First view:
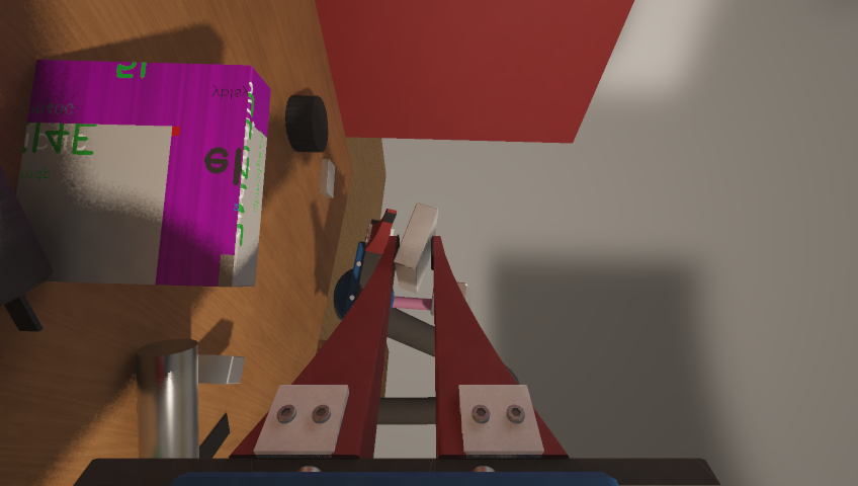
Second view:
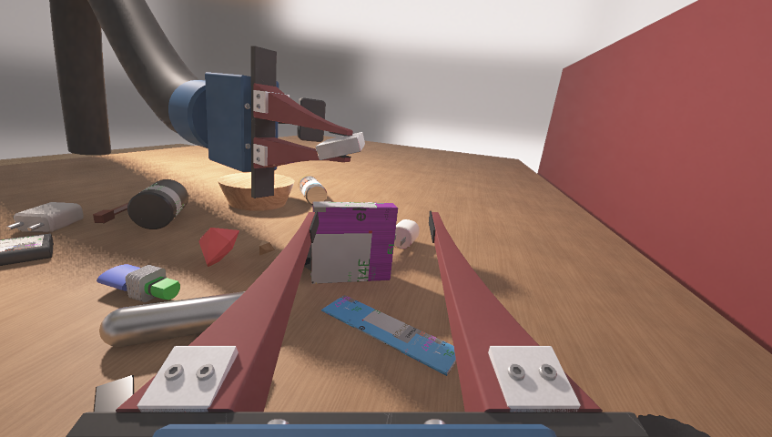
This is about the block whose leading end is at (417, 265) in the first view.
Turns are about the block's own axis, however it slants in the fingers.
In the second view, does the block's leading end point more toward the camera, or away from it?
toward
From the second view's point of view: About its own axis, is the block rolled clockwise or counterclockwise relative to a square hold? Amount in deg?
counterclockwise, 19 deg
